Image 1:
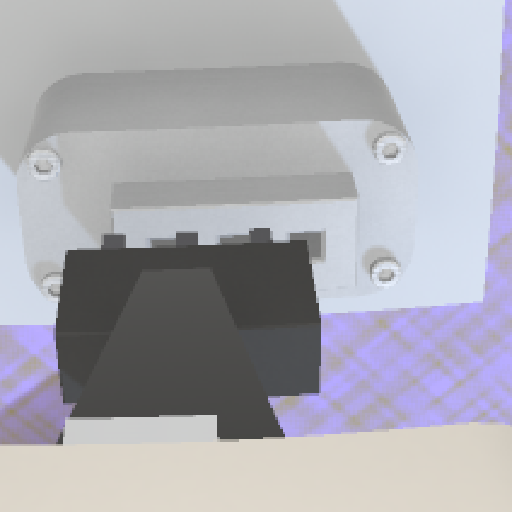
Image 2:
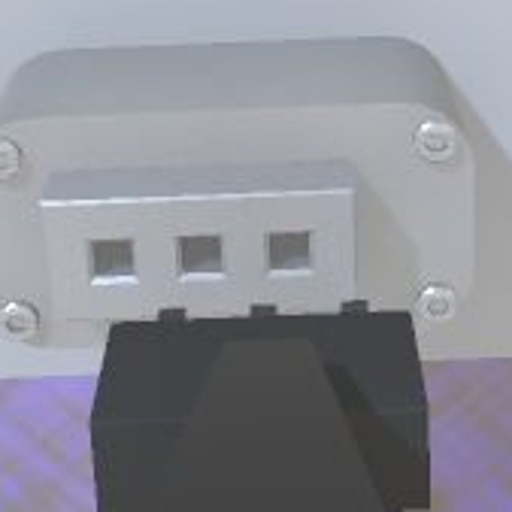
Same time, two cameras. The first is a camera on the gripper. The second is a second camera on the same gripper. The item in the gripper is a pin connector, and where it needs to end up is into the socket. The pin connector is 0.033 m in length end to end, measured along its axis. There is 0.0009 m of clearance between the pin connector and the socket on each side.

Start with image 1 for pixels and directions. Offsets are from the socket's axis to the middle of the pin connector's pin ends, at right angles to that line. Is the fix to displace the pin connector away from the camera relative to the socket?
Yes
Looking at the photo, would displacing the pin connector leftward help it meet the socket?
No
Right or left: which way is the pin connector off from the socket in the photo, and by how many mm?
Left, 8.2 mm
